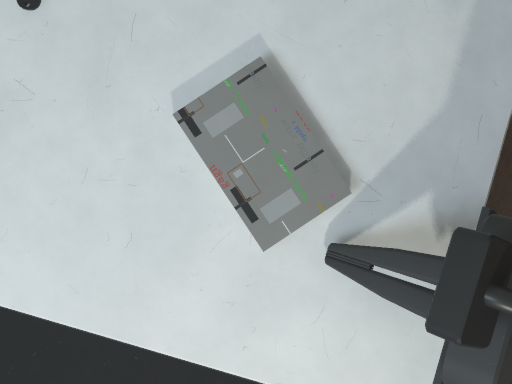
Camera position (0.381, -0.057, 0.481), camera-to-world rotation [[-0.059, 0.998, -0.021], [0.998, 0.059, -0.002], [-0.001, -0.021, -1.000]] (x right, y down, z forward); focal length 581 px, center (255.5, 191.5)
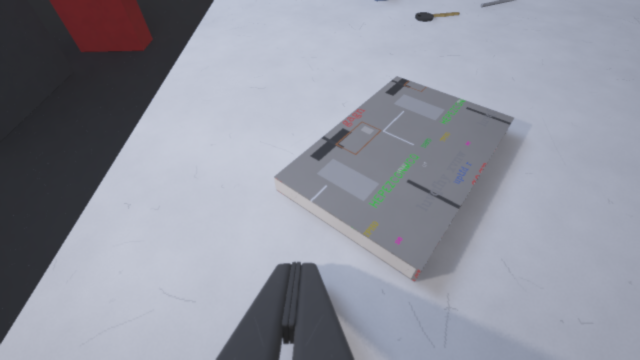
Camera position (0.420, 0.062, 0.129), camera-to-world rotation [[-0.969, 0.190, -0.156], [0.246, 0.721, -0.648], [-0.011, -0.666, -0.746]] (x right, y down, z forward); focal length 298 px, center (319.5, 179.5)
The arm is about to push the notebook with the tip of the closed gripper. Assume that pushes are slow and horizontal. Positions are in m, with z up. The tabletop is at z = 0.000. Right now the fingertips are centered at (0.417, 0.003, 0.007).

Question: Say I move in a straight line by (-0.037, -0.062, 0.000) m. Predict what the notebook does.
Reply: It slides, and turns clockwise by about 15° (seen from above).

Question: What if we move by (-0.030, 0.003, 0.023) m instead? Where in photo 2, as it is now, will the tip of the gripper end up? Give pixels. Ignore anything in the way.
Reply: (370, 233)

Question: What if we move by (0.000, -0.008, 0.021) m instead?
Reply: (289, 227)
